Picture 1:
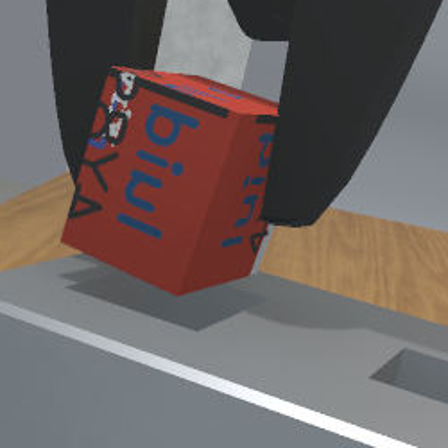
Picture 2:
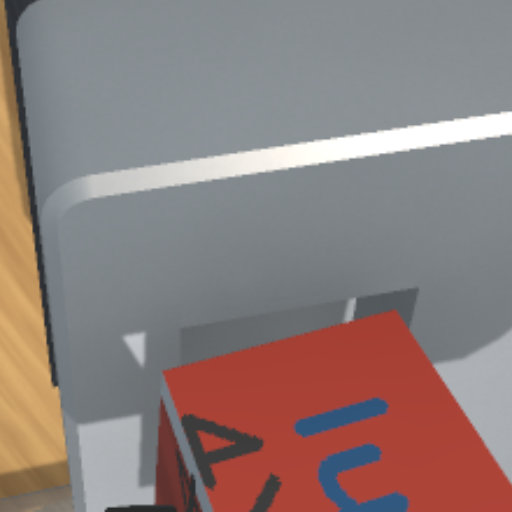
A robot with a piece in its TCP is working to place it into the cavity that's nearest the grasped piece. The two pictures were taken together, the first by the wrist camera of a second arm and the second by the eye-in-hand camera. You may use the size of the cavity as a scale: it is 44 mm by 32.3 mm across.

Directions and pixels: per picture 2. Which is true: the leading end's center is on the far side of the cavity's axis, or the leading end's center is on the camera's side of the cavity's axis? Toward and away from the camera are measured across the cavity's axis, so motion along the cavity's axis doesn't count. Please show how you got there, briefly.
Picture 2: leading end at (265, 438), cavity at (289, 404)
Picture 1: leading end at (162, 258), cavity at (172, 293)
Let g be the gap along the axis, d the offset away from picture 2's camera, and s the offset to the right in picture 2
s ≈ -4.7 mm
In picture 2 it looks 2.8 mm out along the axis: 0.89 g + 0.46 d + 0.01 s = 2.8
In picture 1 it looks 7.4 mm out along the axis: 0.97 g - 0.24 d - 0.03 s = 7.4
Solving: g = 6.1 mm, d = -5.6 mm
So: Camera's side

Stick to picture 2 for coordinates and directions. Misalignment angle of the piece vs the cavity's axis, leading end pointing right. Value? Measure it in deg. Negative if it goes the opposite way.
-6

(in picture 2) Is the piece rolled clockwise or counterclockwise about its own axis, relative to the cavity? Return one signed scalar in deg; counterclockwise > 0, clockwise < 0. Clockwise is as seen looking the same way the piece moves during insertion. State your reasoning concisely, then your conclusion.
Across its leading end, its midline runs from (155, 469) to (368, 408)
Matched to the cavity, that would run from (155, 472) to (368, 405)
So it's rolled about 3° clockwise
So: -3
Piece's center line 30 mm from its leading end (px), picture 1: (205, 131)
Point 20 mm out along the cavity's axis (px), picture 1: (191, 207)
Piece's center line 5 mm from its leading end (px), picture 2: (281, 475)
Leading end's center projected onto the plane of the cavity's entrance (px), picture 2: (251, 394)
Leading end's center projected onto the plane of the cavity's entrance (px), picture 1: (157, 283)

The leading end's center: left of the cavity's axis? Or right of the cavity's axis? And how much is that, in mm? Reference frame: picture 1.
Left, 3.9 mm

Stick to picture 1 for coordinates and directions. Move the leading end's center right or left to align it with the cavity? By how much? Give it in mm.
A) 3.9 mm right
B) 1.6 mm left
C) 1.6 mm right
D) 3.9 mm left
A
